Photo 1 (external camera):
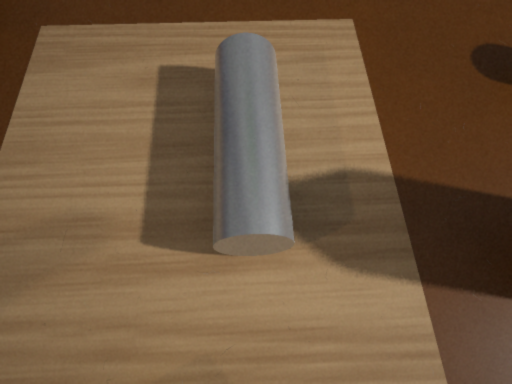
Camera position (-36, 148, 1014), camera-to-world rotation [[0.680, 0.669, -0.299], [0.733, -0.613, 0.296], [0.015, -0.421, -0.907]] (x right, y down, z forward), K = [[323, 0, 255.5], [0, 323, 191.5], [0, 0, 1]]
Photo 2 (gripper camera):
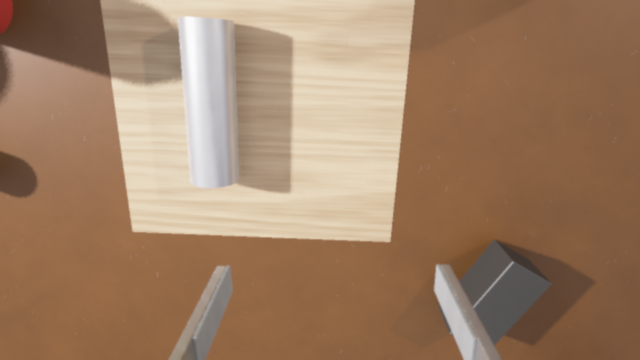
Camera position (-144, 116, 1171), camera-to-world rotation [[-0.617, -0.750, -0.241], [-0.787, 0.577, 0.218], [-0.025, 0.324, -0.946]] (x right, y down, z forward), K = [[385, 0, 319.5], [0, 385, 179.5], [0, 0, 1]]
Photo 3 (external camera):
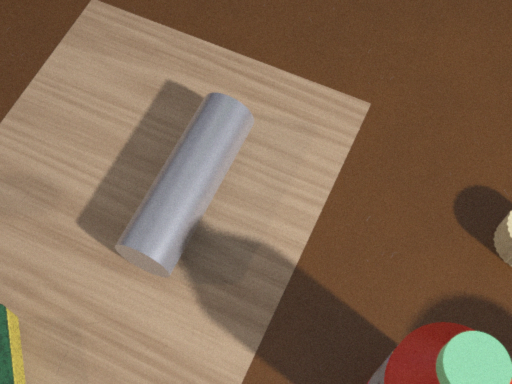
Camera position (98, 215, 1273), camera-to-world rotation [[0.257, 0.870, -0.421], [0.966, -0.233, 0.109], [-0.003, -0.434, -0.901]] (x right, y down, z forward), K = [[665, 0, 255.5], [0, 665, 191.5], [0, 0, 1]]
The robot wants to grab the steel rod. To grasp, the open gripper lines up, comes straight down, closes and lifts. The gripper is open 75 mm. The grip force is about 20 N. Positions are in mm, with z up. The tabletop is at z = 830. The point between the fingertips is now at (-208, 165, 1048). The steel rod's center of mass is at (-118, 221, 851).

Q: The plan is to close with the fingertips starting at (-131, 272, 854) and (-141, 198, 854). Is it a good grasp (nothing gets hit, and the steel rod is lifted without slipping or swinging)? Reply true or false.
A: false
